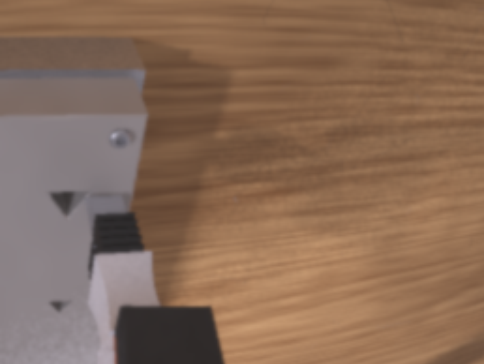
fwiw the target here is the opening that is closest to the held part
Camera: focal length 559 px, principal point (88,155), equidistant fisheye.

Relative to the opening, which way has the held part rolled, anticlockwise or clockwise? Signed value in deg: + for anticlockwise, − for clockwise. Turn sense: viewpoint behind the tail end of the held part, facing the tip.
0
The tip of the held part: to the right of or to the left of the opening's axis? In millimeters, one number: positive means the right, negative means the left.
7.4
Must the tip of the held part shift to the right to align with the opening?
No
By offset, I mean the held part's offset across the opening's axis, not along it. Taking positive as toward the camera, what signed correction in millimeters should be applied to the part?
+1.6 mm
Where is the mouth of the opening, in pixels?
(69,201)
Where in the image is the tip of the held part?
(101,203)
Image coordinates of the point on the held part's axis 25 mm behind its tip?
(121,289)
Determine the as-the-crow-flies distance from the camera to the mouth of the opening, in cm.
13.0 cm
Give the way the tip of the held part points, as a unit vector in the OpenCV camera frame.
[-0.14, -0.64, 0.76]
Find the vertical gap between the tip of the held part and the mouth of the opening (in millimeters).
1.1 mm
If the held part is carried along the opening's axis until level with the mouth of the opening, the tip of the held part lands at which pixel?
(101,200)
